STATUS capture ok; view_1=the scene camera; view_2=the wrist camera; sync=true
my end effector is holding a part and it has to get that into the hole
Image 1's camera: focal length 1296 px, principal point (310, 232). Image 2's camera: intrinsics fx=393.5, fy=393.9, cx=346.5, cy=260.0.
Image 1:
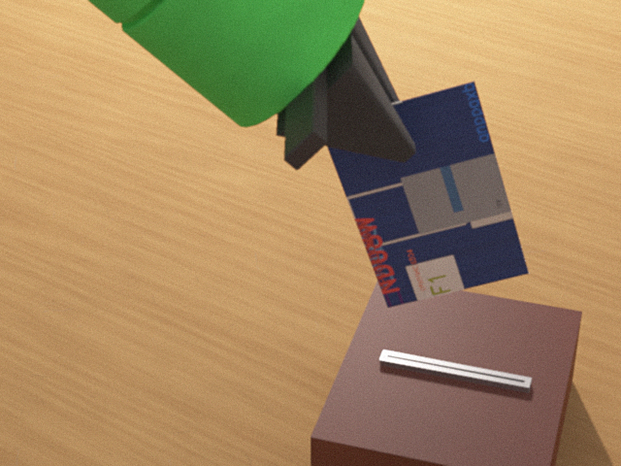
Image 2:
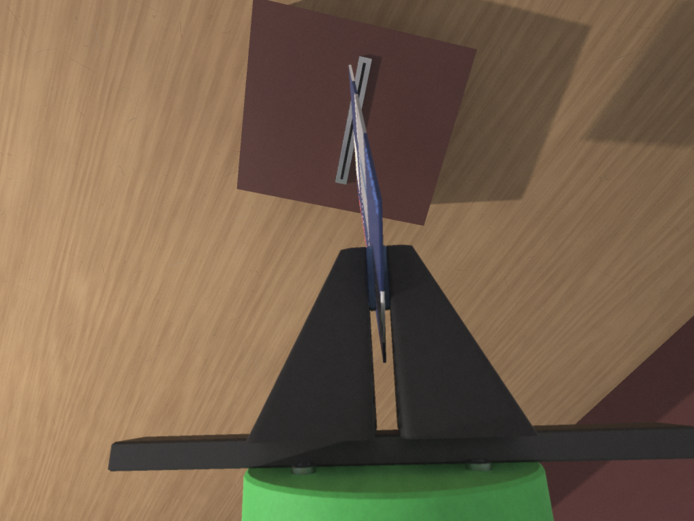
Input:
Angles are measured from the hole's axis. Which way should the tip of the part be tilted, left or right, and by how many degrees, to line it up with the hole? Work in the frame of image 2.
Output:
Right, 4 degrees

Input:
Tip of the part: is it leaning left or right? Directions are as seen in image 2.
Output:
Left.

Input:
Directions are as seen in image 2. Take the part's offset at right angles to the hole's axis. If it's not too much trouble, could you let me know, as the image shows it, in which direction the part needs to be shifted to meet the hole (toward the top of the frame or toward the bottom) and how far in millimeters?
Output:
Toward the top of the frame, 1.0 mm

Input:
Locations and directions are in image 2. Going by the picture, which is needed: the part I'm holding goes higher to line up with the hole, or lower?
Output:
higher

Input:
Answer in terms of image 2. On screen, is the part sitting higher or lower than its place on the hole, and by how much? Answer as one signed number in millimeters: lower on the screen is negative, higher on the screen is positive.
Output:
-1.0 mm

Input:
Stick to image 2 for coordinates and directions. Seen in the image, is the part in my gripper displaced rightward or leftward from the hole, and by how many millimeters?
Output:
Rightward, 0.8 mm

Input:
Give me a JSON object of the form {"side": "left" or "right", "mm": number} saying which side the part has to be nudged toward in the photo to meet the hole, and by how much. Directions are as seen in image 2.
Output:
{"side": "left", "mm": 0.8}

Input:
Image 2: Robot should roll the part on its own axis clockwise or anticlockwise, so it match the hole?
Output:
clockwise

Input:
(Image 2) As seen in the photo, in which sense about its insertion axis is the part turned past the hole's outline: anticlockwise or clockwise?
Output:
anticlockwise

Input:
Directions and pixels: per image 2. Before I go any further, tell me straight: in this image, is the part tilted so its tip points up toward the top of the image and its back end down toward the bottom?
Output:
Yes
